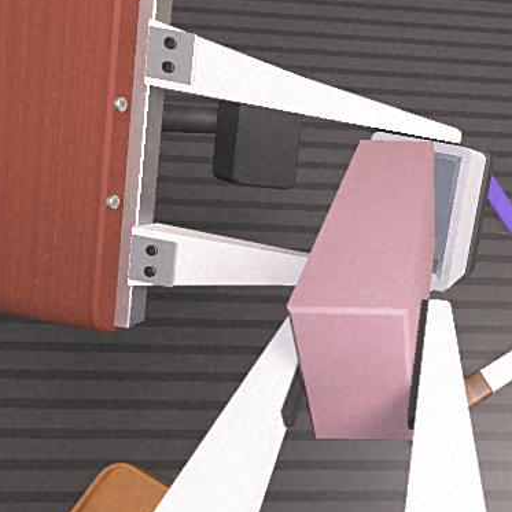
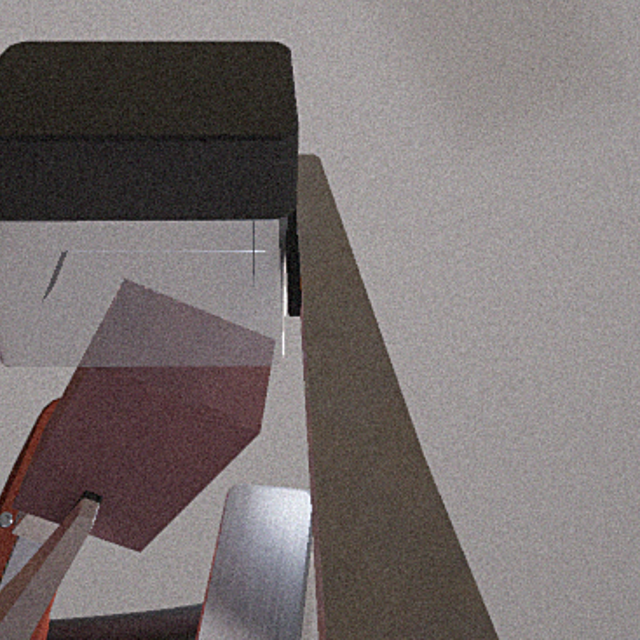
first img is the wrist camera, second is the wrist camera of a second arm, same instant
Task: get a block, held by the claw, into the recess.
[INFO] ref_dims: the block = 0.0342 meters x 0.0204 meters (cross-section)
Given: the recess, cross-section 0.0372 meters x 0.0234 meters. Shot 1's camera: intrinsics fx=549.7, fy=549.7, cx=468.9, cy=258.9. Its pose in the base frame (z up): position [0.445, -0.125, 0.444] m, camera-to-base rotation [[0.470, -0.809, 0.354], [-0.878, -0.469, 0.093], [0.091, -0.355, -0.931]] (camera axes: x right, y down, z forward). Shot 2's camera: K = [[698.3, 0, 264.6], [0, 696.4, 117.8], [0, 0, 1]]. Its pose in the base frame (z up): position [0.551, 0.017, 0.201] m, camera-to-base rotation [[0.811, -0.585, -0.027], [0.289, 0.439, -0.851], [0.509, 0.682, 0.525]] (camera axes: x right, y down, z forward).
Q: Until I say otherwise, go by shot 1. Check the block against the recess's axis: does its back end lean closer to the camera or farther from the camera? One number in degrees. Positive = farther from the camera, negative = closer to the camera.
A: -6
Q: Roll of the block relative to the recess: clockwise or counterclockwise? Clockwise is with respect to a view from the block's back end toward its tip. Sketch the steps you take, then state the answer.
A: Across its tip, its midline runs from [368, 193] to [431, 194]
Matched to the recess, that would run from [368, 189] to [431, 197]
So it's rolled about 7° counterclockwise
Answer: Counterclockwise
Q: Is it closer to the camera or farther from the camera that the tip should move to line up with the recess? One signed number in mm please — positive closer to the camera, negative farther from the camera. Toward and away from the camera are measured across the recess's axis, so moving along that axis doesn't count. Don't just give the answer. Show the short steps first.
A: Shot 1: tip at [400, 193], recess at [409, 212]
Shot 2: tip at [191, 350], recess at [154, 298]
Let g be the gap along the axis, d the offset away from shot 1's camera, and s the offset downward in shot 1
s ≈ -6.1 mm
In shot 1 it looks 1.8 mm out along the axis: 0.28 g + 0.96 d + 0.06 s = 1.8
In shot 2 it looks 10.8 mm out along the axis: 0.75 g + 0.58 d - 0.31 s = 10.8
Solving: g = 13.1 mm, d = -1.6 mm
Answer: -1.6
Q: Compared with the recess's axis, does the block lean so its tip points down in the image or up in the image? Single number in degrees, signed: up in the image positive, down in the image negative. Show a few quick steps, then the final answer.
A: Tip at [400, 193]
50 mm back along its center line: [376, 296]
If it were straight, that would be at [330, 197]
The difference has a component of 104.9 px down in the image
At about 4.59 px/mm, that's 104.9 / 4.59 = 22.9 mm
Its back end leans asin(22.9 / 50) = 27° that way, so its tip points up in the image
Answer: 27
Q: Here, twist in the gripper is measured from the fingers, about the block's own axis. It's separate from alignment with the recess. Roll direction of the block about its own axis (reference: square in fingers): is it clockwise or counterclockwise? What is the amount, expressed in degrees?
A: 0 degrees
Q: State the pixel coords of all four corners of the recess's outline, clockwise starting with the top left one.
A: [384, 148], [454, 161], [434, 275], [367, 260]
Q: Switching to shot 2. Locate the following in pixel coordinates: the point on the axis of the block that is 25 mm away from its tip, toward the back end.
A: [151, 405]
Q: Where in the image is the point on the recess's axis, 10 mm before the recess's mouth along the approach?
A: [157, 338]
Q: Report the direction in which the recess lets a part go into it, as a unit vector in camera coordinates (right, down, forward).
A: [0.00, -0.89, -0.46]
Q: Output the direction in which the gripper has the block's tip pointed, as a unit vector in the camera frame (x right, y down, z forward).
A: [0.41, -0.68, -0.61]
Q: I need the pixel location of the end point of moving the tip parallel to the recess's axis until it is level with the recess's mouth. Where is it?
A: [187, 299]
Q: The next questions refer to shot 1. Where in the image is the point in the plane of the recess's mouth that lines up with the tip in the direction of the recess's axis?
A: [412, 193]
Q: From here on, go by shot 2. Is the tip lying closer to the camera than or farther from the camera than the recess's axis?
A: Closer
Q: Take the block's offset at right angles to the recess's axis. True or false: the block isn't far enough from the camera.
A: True
